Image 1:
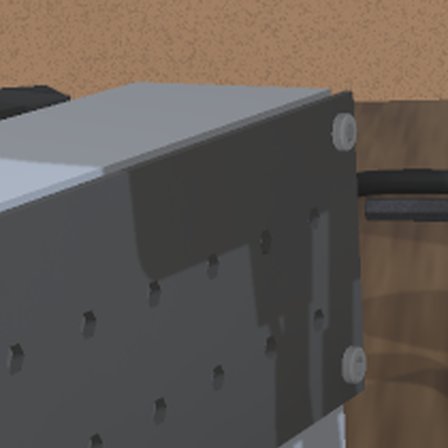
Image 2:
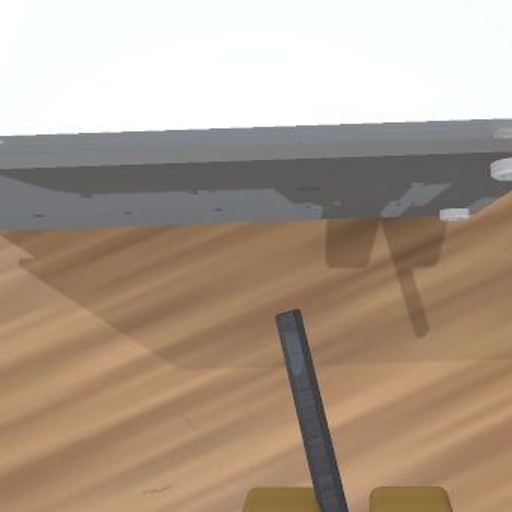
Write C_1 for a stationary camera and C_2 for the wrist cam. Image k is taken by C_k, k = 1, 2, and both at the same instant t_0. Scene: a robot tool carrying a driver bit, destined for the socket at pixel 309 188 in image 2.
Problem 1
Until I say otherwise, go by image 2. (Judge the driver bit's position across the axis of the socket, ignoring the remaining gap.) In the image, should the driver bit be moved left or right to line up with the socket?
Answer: Right

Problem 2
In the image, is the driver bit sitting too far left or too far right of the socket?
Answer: Left

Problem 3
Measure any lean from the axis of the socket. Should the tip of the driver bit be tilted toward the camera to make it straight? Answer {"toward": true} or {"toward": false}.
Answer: {"toward": true}

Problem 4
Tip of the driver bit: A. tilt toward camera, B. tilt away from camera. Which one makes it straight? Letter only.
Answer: A

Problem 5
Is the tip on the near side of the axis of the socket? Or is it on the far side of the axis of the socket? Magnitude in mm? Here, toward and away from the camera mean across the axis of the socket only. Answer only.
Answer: Near side, 6.1 mm

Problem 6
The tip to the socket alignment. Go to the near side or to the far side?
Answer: Far side

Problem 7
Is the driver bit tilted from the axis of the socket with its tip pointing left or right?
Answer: Left

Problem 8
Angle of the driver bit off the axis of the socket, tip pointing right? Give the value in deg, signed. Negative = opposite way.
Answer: -13.4
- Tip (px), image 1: [366, 209]
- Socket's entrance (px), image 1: [265, 241]
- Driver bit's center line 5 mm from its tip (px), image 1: [402, 209]
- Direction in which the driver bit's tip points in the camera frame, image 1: [-0.94, 0.03, 0.33]
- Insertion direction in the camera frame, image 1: [-0.84, 0.00, 0.54]
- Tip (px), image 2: [287, 311]
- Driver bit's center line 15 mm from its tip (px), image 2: [317, 439]
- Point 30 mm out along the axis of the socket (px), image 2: [313, 412]
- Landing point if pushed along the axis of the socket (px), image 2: [286, 179]
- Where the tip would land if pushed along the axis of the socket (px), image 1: [255, 201]
